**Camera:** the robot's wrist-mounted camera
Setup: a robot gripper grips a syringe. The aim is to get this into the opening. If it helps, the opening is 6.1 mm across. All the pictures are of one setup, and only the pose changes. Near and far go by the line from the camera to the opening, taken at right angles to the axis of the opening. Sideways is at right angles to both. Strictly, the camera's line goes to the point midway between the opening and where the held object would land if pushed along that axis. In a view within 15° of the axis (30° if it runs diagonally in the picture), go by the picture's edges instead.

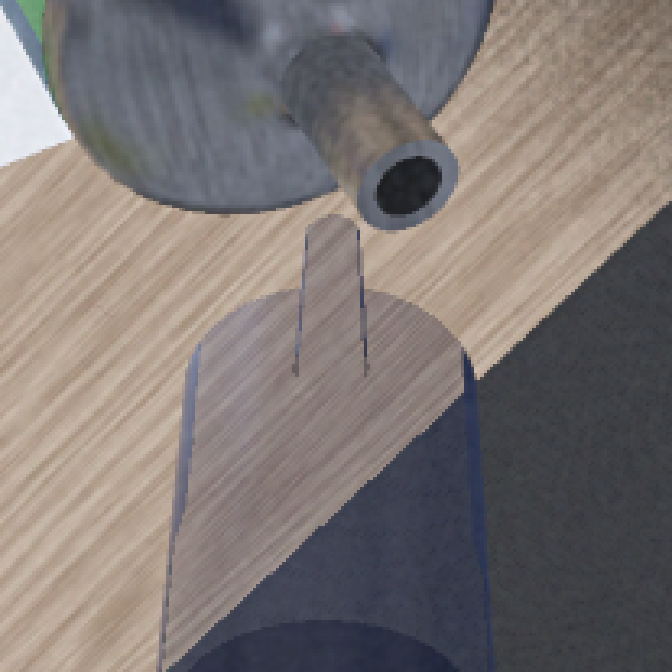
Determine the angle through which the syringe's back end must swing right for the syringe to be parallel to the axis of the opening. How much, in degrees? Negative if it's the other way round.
21

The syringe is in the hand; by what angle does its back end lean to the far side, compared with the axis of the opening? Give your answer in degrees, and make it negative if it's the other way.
-12

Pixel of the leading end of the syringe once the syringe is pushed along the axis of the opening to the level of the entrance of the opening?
[328, 228]

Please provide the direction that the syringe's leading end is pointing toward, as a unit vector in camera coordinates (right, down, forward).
[0.00, -0.62, 0.78]

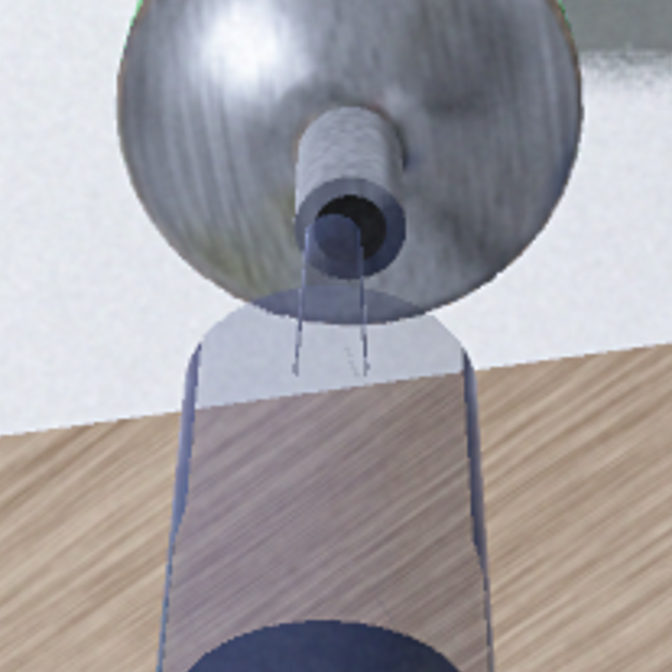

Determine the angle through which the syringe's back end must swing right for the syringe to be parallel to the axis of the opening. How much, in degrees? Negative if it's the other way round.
0

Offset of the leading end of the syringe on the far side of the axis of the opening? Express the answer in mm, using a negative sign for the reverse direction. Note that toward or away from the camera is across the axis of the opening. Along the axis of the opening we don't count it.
0.0

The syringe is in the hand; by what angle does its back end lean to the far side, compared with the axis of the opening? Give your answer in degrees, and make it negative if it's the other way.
16

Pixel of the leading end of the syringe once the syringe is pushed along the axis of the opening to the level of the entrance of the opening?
[333, 229]

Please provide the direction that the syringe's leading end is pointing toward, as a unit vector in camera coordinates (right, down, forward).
[0.00, -0.62, 0.78]

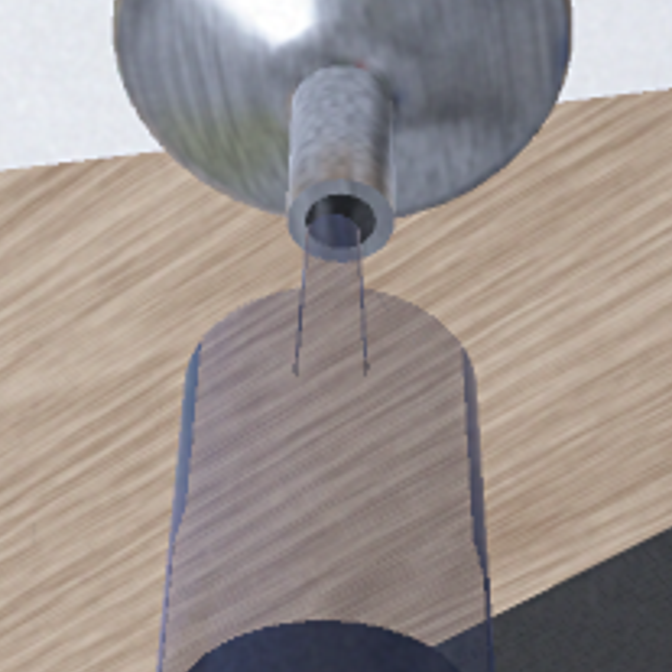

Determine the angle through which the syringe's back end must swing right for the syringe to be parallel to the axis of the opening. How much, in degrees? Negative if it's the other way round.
0

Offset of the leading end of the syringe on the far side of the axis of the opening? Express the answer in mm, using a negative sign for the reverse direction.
-4.3

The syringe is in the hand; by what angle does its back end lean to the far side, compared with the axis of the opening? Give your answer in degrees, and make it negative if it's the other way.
0

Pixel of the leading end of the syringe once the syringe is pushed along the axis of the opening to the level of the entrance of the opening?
[334, 182]

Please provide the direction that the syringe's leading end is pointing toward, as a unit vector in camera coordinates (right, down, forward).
[0.00, -0.62, 0.78]

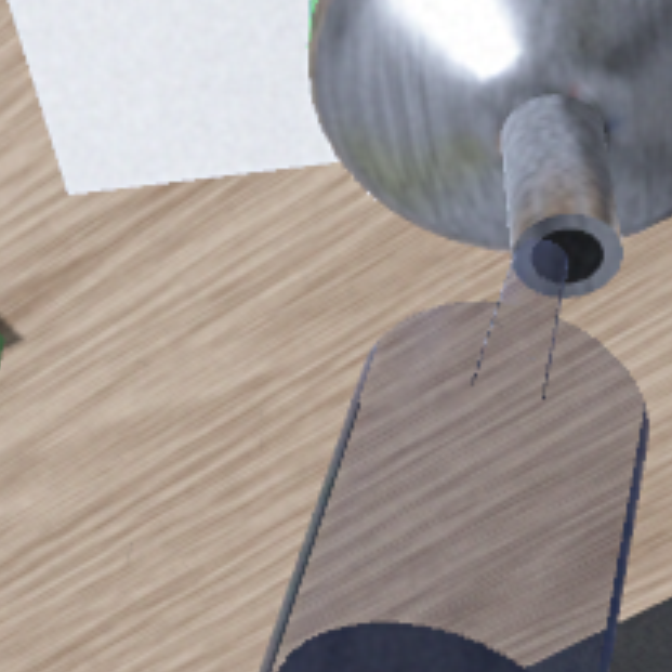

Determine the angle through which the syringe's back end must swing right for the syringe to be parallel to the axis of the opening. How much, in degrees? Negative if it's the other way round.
13

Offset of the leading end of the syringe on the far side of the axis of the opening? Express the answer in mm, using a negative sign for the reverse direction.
-2.6

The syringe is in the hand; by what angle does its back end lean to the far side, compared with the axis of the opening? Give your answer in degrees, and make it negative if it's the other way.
-3

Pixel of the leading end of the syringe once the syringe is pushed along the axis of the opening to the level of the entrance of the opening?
[538, 236]

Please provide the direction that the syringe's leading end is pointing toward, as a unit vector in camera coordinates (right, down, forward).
[0.23, -0.59, 0.78]

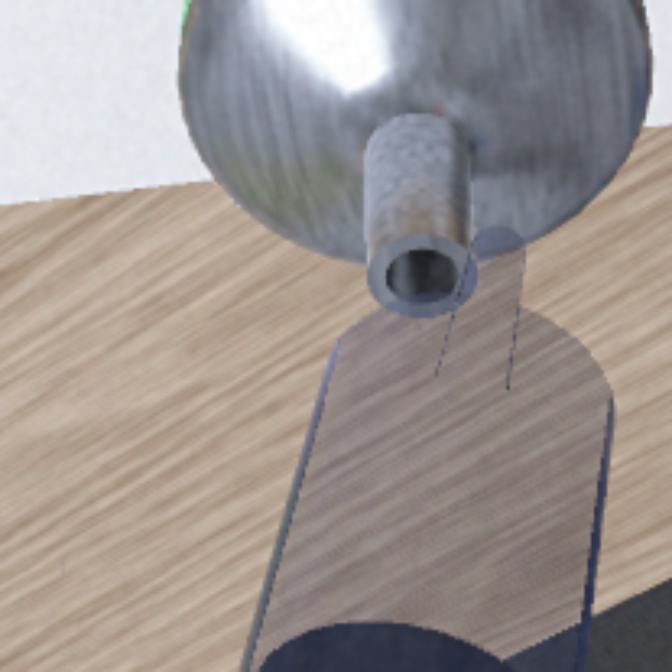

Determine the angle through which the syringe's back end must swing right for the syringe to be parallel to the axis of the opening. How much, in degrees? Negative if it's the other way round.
10

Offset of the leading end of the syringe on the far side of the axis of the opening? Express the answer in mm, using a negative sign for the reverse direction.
-3.2

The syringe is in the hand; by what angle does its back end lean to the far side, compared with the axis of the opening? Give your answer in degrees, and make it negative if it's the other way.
-1

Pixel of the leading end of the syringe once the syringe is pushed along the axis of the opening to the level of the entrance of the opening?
[499, 242]

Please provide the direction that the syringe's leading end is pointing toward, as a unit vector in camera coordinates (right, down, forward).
[0.18, -0.61, 0.78]

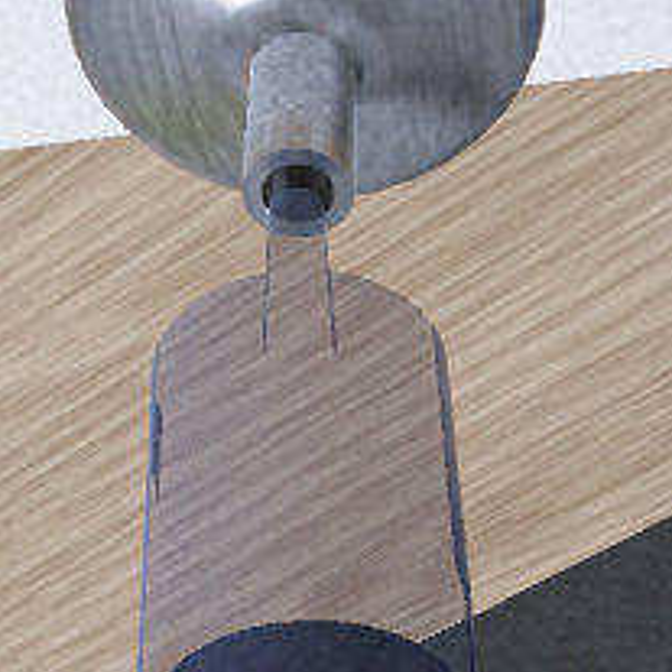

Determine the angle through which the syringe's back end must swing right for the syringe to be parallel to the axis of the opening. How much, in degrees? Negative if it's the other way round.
-2

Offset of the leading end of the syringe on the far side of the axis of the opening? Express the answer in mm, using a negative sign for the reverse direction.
-0.1

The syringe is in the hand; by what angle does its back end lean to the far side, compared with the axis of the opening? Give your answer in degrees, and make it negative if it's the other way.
3

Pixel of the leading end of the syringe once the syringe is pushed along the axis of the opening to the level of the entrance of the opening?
[296, 192]

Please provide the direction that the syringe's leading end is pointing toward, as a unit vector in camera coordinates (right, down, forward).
[-0.04, -0.66, 0.75]

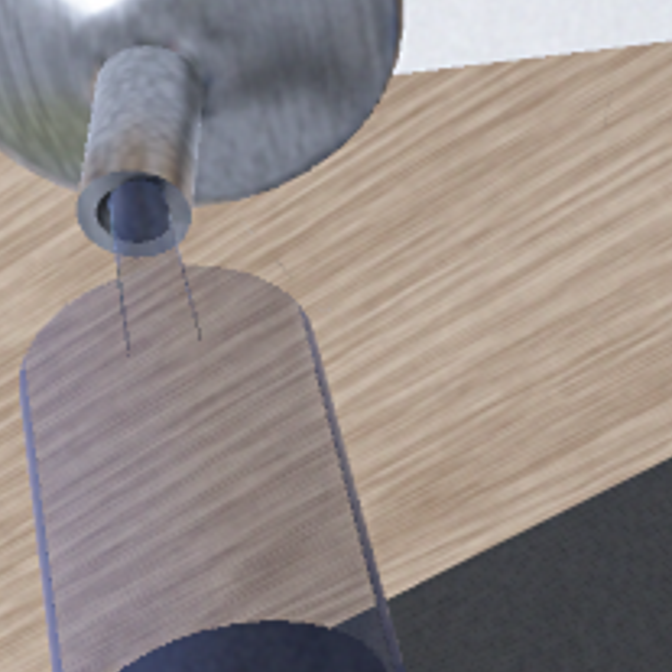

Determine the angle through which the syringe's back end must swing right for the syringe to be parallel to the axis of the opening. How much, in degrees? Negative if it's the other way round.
-12

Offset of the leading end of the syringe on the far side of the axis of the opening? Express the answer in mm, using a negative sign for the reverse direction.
-2.1

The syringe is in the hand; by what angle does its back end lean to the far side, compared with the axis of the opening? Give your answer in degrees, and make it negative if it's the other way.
1

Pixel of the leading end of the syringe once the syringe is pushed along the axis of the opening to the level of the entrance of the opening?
[137, 195]

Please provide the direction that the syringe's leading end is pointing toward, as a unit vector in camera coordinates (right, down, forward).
[-0.21, -0.67, 0.72]

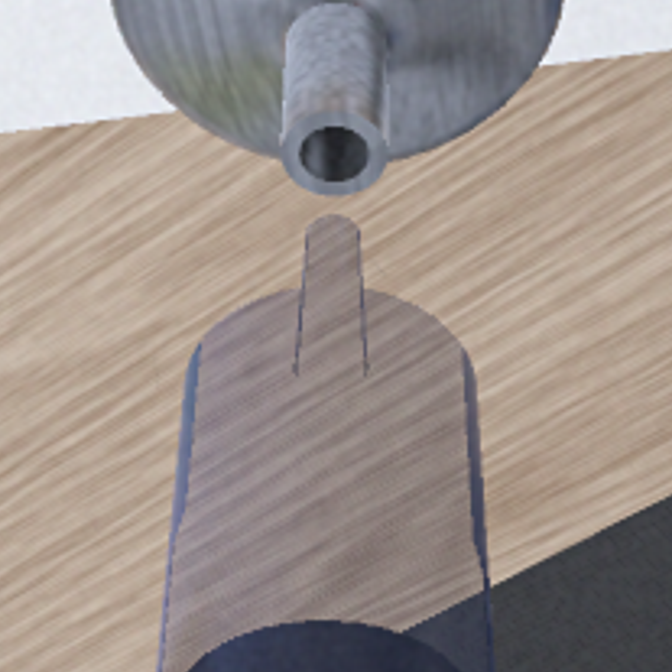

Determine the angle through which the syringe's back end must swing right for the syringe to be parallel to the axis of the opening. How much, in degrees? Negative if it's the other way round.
0

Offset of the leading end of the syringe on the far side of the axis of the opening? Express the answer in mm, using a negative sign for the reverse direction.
0.0

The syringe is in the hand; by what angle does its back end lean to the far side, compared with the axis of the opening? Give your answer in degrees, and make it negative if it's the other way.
0

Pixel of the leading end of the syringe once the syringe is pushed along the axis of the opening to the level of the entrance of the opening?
[334, 154]

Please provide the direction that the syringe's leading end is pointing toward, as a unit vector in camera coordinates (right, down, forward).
[0.00, -0.62, 0.78]
